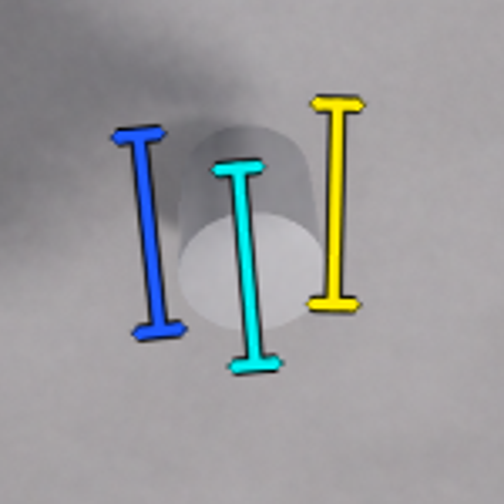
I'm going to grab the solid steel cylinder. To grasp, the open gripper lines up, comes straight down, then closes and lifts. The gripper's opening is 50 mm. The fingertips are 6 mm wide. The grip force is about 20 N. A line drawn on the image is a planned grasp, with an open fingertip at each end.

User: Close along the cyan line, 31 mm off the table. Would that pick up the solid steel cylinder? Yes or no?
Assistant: Yes
